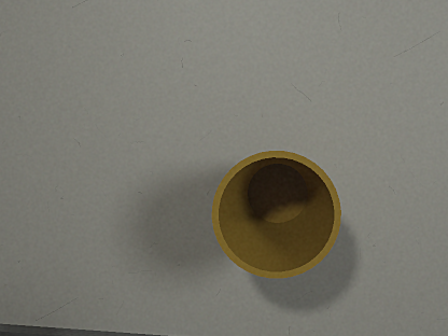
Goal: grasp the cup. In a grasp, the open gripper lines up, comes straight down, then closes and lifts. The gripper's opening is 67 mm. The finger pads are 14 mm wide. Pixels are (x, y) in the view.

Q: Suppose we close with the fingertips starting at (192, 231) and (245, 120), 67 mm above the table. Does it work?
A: No.
